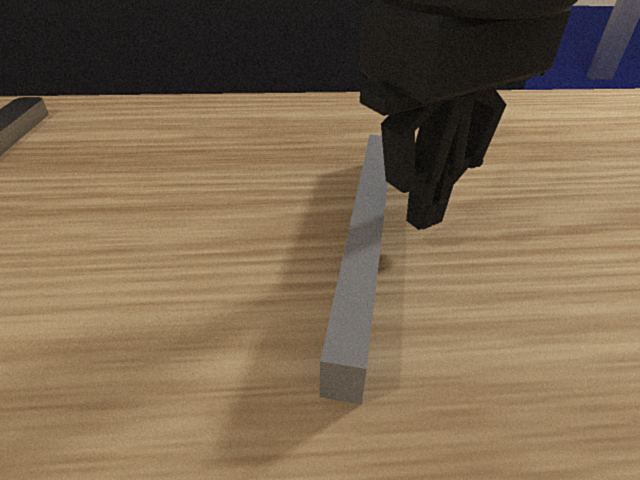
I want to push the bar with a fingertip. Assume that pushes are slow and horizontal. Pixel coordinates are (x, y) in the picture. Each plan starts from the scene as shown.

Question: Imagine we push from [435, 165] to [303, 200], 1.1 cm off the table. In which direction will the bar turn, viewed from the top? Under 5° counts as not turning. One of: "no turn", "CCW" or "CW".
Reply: CCW

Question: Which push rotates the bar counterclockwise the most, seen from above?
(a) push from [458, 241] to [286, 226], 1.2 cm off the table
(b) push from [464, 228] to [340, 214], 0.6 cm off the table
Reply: (b)

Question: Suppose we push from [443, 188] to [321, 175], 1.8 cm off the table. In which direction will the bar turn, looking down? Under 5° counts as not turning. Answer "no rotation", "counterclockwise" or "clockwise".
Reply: counterclockwise
